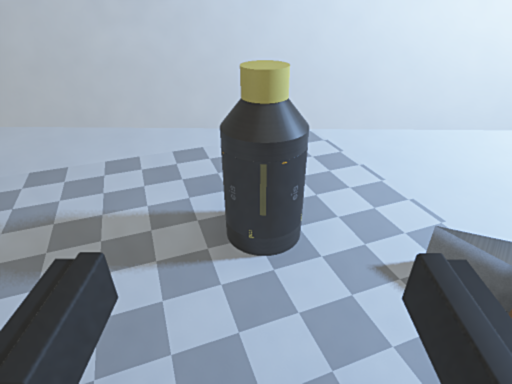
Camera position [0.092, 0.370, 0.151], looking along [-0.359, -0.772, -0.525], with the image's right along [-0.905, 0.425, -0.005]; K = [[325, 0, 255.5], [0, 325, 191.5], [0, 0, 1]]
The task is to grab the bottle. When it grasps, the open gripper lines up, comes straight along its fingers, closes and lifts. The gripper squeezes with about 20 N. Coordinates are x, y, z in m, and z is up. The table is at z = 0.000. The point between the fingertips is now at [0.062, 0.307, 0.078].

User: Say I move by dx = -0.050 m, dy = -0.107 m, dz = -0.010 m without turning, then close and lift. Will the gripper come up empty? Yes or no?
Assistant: No
